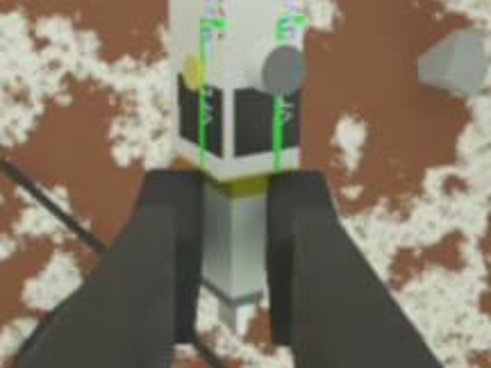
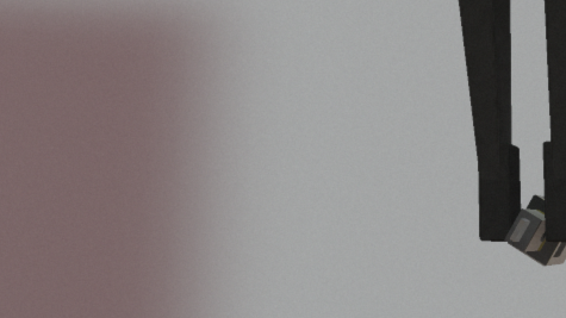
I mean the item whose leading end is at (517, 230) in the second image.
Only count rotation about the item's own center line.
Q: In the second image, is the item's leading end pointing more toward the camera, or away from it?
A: Toward
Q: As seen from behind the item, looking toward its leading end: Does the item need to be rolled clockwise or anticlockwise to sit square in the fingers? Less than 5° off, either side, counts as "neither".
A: Clockwise
